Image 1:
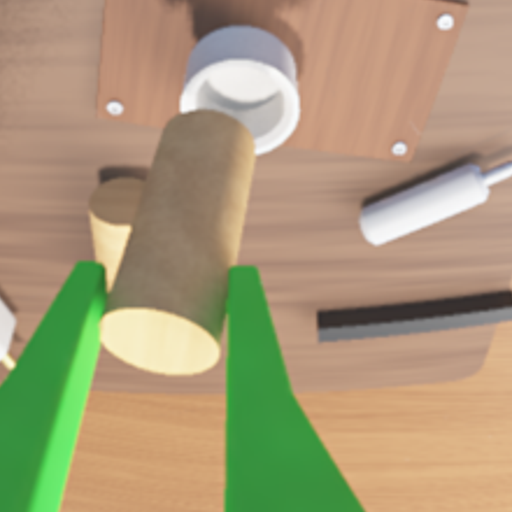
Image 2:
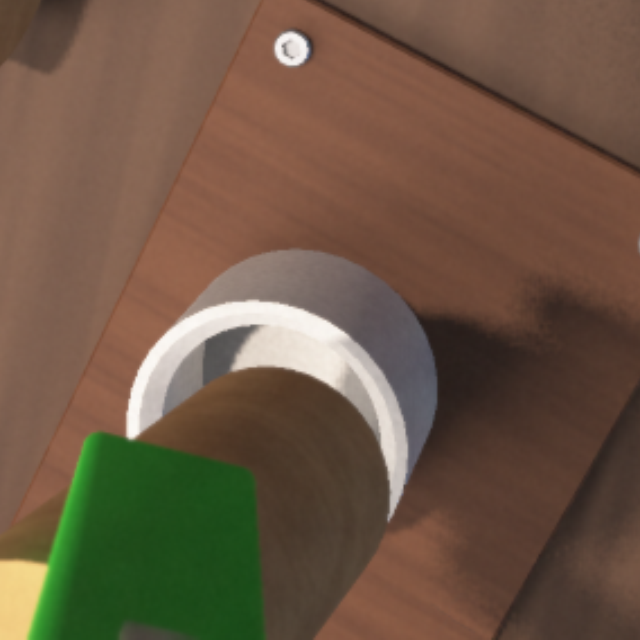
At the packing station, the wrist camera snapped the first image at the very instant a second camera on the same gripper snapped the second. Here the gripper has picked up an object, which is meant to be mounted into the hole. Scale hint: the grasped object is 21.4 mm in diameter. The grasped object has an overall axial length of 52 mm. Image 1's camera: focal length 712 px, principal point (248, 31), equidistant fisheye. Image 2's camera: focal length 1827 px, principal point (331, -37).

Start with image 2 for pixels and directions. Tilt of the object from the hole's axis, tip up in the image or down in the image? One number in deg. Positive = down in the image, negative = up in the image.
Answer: 8
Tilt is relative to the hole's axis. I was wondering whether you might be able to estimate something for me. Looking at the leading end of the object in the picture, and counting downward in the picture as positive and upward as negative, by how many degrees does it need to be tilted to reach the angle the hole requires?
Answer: -8°
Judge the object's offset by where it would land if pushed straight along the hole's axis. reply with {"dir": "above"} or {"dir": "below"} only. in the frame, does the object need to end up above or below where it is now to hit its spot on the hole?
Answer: {"dir": "below"}
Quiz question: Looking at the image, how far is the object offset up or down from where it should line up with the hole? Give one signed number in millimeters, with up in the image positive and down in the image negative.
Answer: +5.1 mm
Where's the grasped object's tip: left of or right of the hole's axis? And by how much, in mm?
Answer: Right, 6.4 mm
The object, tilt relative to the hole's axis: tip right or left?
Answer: Right
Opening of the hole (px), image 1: (239, 110)
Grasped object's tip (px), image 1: (208, 145)
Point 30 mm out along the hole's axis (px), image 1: (237, 191)
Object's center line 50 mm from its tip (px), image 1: (159, 335)
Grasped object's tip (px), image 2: (273, 486)
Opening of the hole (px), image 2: (265, 440)
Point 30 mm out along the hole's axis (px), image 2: (170, 585)
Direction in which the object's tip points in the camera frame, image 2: [0.27, -0.02, 0.96]
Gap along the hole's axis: 20.1 mm
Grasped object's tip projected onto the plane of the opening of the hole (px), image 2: (326, 398)
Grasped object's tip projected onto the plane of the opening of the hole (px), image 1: (212, 94)
